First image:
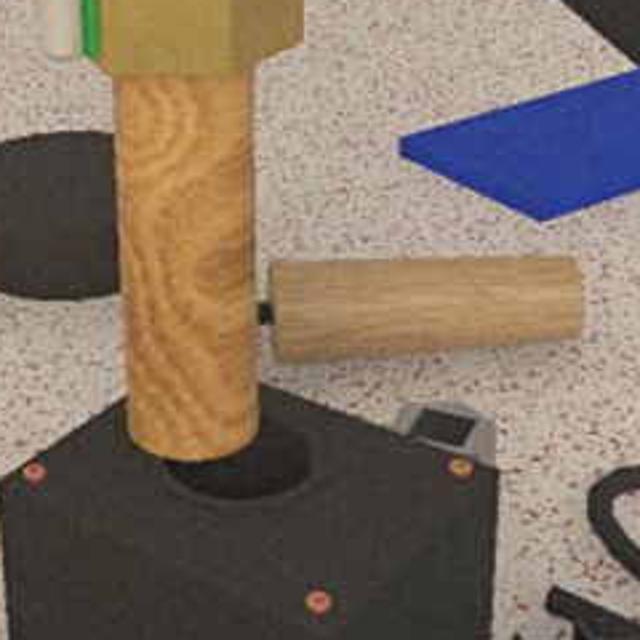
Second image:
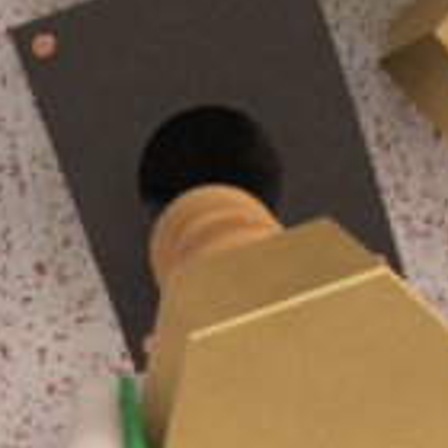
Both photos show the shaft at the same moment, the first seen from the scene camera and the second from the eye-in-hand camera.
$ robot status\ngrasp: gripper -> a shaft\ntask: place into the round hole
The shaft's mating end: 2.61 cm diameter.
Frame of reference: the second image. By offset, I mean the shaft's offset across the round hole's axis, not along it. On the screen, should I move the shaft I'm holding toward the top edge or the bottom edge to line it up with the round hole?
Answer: top

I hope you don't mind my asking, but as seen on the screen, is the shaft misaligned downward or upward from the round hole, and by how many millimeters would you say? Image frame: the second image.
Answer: Downward, 14.6 mm

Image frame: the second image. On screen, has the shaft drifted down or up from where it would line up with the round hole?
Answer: Down

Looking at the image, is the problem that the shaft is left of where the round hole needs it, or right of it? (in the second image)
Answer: It's right of it.

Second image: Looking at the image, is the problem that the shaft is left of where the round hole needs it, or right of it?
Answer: It's right of it.

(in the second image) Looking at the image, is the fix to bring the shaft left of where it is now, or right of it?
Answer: The fix is to bring it left.
